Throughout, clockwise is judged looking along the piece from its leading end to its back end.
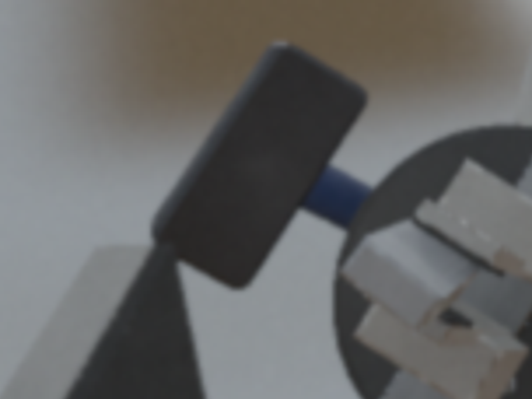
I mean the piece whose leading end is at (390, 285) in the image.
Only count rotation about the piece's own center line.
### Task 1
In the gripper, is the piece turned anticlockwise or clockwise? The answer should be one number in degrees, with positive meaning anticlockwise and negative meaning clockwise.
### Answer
-6
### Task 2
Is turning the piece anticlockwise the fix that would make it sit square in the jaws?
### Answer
Yes
